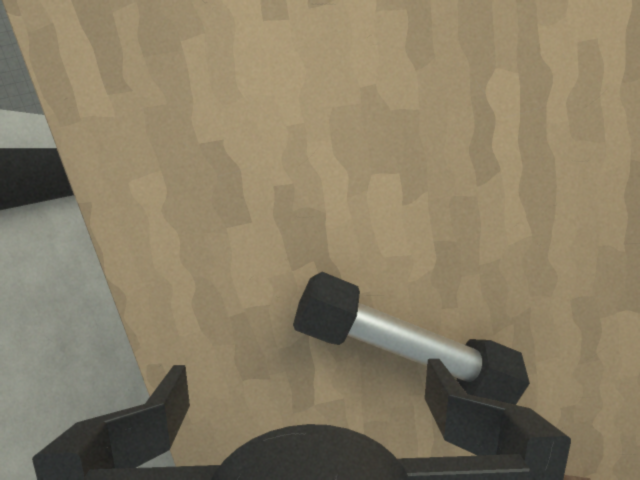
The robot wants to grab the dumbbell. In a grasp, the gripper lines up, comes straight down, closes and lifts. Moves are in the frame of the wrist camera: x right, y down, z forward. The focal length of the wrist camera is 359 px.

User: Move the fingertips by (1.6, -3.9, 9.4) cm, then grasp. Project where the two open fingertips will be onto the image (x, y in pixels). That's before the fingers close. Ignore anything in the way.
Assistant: (262, 272) and (409, 270)

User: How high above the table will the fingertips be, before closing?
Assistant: 1.6 cm

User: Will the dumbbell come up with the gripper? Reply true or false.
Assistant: false
